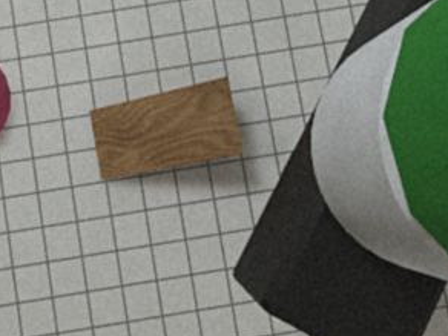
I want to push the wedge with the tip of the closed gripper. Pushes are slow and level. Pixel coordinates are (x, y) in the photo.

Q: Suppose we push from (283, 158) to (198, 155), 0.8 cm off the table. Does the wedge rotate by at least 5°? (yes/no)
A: yes
